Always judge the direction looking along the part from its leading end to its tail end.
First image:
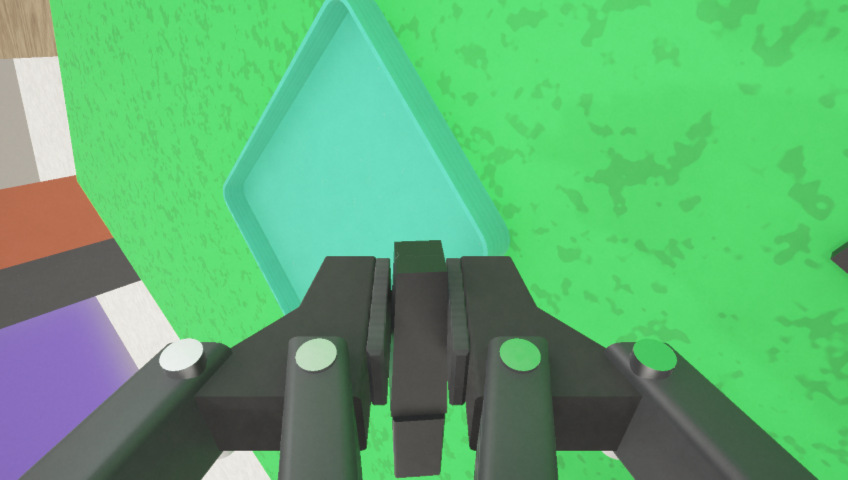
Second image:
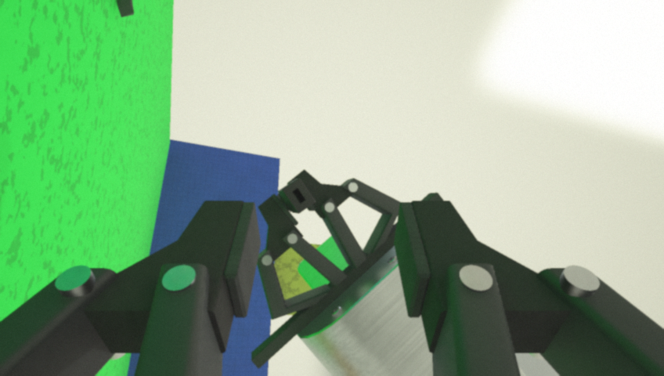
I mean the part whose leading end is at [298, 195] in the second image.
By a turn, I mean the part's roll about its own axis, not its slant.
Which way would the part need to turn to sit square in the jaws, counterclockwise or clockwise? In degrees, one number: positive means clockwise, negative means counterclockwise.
-4.8

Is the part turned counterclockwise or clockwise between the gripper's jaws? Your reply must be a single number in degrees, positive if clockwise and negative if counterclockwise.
+4.8

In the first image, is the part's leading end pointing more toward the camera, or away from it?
away
